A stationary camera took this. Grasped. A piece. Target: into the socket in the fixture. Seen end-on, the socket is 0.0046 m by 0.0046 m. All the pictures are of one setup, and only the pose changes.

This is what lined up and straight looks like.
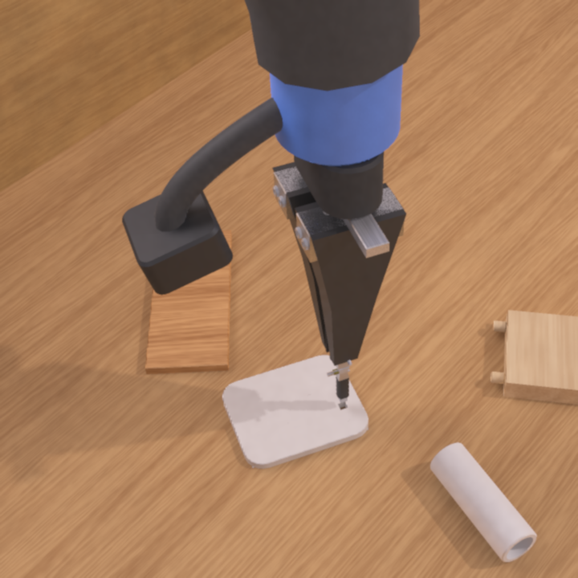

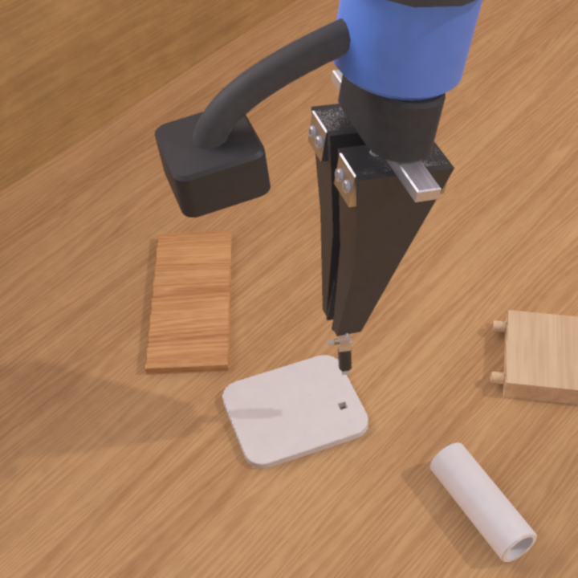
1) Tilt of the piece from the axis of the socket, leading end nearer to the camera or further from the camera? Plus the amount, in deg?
further, 2°
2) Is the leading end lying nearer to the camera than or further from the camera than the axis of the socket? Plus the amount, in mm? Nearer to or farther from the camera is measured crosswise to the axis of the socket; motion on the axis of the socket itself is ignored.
nearer, 5 mm
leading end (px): (345, 371)
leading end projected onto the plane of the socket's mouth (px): (345, 413)
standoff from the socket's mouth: 38 mm

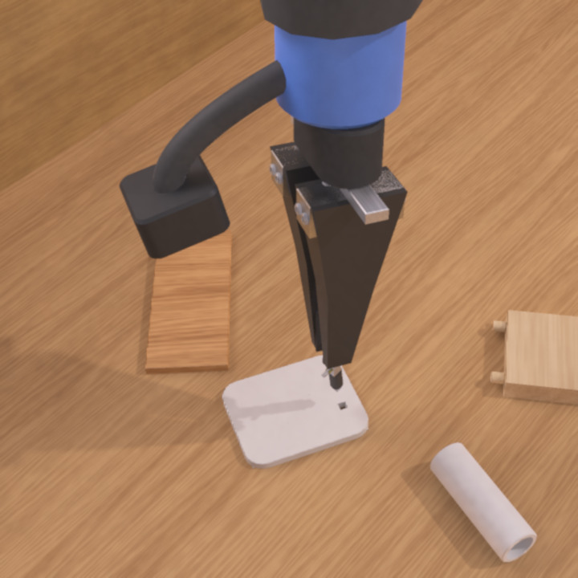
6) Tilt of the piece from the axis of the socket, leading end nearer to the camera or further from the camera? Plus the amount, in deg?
further, 11°
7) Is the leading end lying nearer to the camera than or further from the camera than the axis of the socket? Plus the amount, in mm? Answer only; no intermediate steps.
further, 2 mm
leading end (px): (337, 387)
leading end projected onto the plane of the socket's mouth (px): (337, 403)
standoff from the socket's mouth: 15 mm

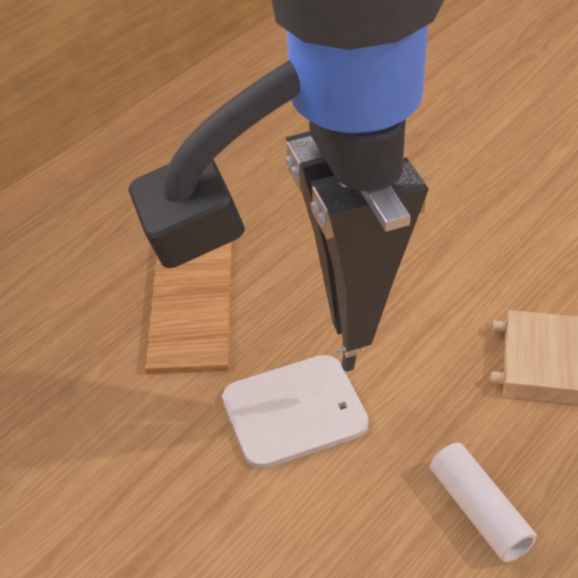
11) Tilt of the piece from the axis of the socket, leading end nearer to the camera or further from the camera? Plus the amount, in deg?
further, 13°
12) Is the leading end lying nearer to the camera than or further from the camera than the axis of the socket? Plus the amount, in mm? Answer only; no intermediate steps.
further, 3 mm
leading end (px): (347, 369)
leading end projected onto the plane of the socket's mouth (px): (347, 401)
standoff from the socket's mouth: 30 mm

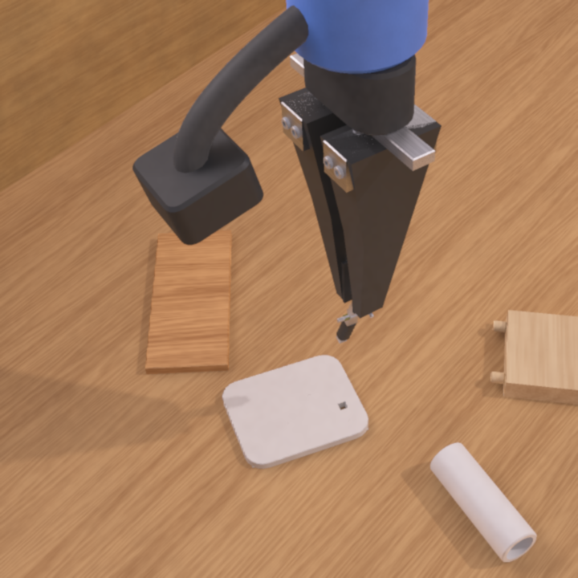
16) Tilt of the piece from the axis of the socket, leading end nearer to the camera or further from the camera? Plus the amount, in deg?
further, 12°
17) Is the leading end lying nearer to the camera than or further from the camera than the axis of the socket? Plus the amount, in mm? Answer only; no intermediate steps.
further, 4 mm
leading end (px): (341, 339)
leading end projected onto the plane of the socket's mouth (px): (341, 400)
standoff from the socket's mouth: 55 mm
